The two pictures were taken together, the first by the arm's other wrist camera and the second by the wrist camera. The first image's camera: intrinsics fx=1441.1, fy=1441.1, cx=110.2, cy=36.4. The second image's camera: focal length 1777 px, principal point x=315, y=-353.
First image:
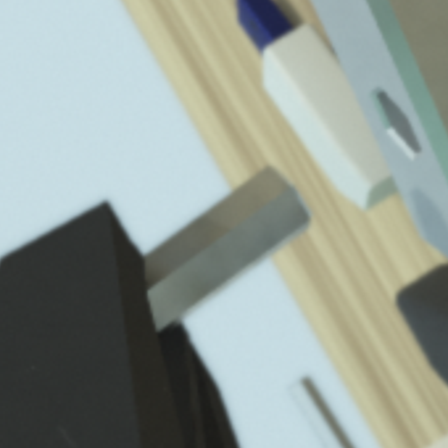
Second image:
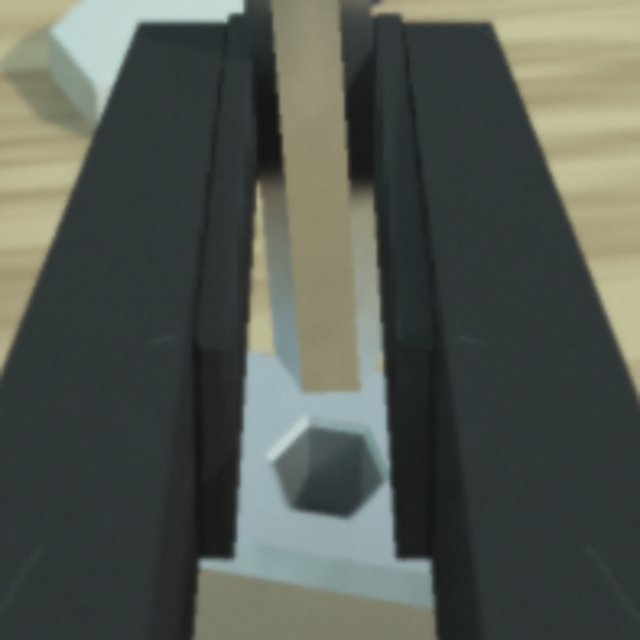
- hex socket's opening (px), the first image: x=396, y=123
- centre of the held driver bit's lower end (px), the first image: x=292, y=194
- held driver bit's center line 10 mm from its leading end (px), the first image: x=221, y=246
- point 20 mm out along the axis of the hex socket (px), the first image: x=249, y=214
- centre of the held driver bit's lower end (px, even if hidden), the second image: x=331, y=355
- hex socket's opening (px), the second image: x=327, y=466
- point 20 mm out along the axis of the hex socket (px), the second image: x=332, y=291
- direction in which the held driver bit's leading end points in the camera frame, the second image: [0.05, 0.87, 0.49]
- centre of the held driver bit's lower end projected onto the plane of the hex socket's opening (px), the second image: x=327, y=483
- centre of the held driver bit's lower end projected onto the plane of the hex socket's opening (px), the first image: x=402, y=126
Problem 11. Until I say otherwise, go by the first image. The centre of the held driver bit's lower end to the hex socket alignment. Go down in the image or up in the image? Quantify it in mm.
0.6 mm up
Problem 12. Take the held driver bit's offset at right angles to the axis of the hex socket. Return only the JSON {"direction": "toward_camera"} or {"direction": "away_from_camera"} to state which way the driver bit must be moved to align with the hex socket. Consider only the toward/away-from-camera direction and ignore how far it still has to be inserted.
{"direction": "away_from_camera"}
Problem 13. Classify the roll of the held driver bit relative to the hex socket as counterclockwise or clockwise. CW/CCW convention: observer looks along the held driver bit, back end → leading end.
counterclockwise
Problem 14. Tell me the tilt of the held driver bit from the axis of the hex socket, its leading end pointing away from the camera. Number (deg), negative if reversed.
1
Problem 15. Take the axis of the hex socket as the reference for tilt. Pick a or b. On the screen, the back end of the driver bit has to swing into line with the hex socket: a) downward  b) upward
b
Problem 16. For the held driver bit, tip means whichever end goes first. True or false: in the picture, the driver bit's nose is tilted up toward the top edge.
True
